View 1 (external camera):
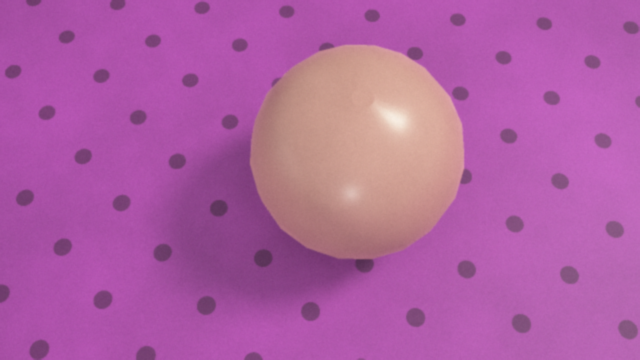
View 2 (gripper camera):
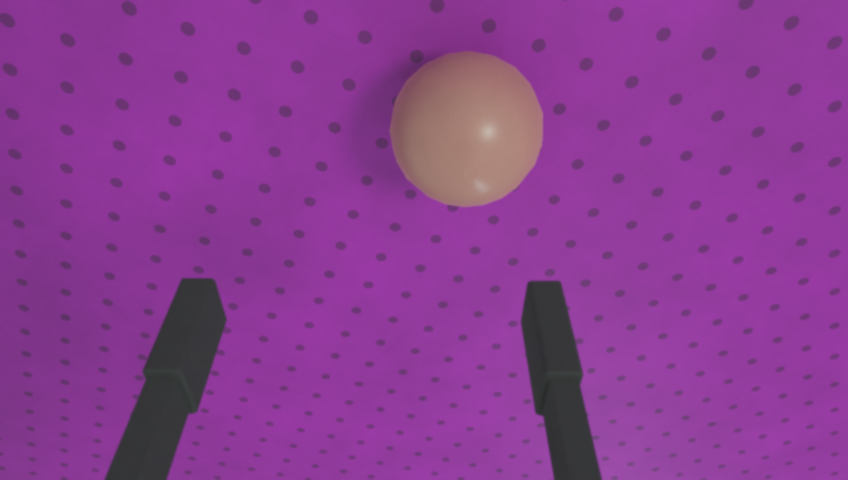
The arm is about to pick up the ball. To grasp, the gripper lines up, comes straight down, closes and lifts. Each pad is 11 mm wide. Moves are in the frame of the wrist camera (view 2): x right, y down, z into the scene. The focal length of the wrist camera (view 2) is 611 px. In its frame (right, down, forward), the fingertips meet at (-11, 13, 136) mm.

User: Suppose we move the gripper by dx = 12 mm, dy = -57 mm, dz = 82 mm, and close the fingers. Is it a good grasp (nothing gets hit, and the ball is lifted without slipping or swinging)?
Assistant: No.
